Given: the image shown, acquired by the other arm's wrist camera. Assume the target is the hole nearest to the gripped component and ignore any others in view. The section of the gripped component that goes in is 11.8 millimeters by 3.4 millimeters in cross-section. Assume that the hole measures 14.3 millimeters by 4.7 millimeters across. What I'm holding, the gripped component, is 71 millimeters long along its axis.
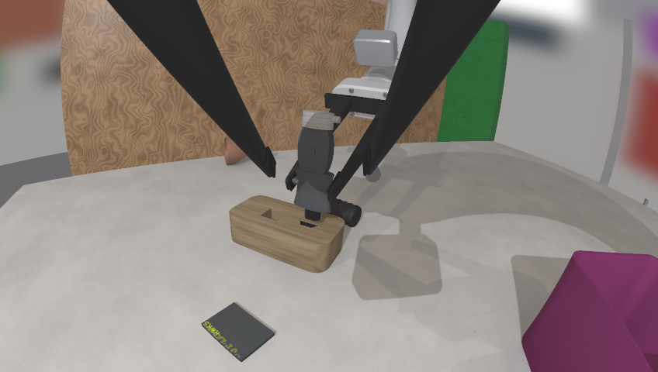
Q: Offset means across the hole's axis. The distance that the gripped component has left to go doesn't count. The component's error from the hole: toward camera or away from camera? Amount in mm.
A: Toward camera, 4 mm.
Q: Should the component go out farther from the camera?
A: Yes
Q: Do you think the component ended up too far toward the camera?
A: Yes
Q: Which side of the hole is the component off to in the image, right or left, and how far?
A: Right, 2 mm
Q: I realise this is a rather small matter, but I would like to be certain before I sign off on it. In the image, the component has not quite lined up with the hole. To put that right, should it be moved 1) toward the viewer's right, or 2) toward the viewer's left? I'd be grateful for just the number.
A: 2
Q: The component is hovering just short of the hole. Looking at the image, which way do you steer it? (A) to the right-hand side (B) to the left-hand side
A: B
